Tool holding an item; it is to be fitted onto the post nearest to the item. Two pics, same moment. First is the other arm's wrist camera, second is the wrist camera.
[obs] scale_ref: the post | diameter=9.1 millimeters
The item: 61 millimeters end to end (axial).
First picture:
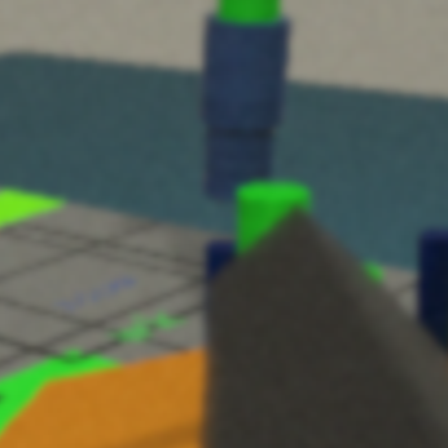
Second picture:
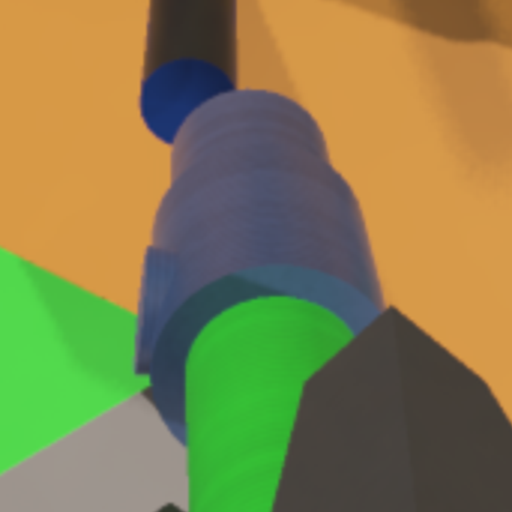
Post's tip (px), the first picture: (226, 245)
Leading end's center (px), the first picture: (236, 194)
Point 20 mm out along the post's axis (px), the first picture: (227, 148)
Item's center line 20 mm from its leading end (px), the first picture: (242, 92)
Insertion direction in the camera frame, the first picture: [0.04, 0.94, 0.34]
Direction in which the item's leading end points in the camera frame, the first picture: [-0.01, 0.93, 0.37]
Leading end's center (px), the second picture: (249, 161)
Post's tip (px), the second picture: (188, 104)
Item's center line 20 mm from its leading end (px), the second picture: (262, 272)
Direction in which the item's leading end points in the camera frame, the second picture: [-0.06, -0.49, 0.87]
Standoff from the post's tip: 11.9 mm
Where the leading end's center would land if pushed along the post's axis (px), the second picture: (247, 102)
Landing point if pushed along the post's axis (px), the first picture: (235, 252)

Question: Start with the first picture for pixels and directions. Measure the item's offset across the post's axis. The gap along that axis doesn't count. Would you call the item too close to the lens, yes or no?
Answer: Yes

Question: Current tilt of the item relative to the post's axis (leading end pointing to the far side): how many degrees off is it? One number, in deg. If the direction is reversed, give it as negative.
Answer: 1.1

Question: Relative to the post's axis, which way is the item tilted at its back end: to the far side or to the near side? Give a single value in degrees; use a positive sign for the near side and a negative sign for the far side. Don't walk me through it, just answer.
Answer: 1.1

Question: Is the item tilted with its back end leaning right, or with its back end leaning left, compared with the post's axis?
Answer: Right

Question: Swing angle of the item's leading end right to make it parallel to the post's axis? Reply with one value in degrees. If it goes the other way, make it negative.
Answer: 3.1
